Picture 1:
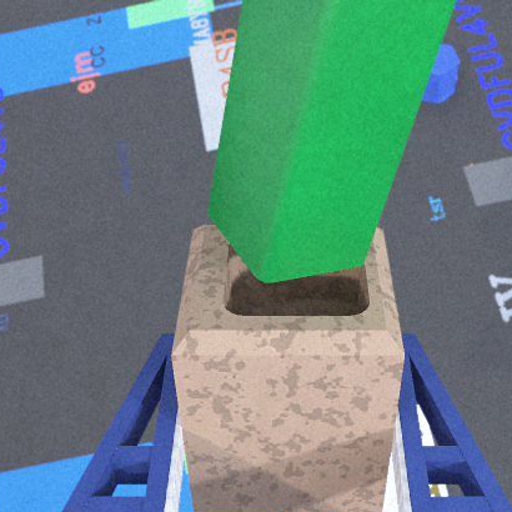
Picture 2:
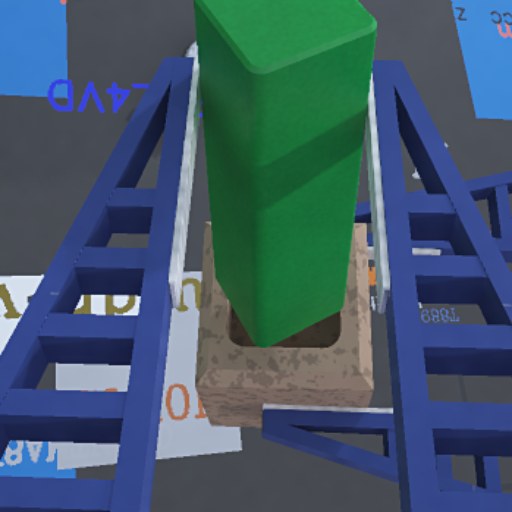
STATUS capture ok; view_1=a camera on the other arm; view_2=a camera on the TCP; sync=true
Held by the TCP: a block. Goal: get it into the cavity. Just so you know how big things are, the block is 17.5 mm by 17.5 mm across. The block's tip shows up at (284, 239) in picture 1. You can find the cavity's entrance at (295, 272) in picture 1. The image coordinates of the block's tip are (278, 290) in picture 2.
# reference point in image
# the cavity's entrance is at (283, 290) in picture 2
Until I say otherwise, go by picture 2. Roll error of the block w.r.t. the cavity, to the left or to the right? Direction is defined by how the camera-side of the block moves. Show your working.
Across its tip, its midline runs from (237, 310) to (319, 270)
Matched to the cavity, that would run from (231, 288) to (325, 291)
So it's rolled about 30° to the right
Answer: right
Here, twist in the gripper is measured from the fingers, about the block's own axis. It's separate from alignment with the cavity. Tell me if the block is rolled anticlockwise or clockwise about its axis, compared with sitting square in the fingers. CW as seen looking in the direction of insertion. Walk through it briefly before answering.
Across its tip, its midline runs from (237, 310) to (319, 270)
Square in the fingers, that would run from (231, 288) to (325, 291)
So it's rolled about 30° anticlockwise
Answer: anticlockwise
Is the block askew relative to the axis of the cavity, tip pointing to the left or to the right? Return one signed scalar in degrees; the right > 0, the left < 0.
-2
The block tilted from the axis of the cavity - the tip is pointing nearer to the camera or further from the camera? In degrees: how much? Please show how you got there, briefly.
Tip at (278, 290)
50 mm back along its center line: (281, 92)
If it were straight, that would be at (272, 159)
The difference has a component of 71.1 px further from the camera
At about 6.7 px/mm, that's 71.1 / 6.7 = 10.6 mm
Its rear end leans asin(10.6 / 50) = 12° that way, so its tip points nearer to the camera
Answer: nearer, 12 degrees
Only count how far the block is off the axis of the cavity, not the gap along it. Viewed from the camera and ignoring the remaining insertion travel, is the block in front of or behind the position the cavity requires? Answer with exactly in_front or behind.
in_front
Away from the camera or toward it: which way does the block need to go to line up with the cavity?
away
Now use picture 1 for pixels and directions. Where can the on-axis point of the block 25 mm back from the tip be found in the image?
(329, 65)
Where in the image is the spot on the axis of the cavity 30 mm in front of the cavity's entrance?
(297, 60)
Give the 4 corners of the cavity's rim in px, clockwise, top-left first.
(229, 234), (360, 234), (371, 315), (221, 315)
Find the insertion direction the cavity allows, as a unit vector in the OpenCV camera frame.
[0.00, 0.73, 0.68]
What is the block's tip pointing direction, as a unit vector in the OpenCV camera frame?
[-0.21, 0.70, 0.68]
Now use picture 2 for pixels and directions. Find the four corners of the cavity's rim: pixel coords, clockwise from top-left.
(230, 237), (338, 238), (341, 348), (225, 346)
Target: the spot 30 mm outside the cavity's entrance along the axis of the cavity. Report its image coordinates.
(281, 225)
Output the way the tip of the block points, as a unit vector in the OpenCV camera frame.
[0.02, 0.70, 0.71]
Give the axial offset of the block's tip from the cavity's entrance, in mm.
5.0 mm
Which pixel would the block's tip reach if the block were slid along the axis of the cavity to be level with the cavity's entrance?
(279, 299)
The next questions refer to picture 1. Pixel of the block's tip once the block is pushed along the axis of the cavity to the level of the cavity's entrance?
(285, 269)
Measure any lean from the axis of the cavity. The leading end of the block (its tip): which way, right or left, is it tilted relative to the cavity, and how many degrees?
Left, 12°
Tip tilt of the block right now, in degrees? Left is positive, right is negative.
+12°
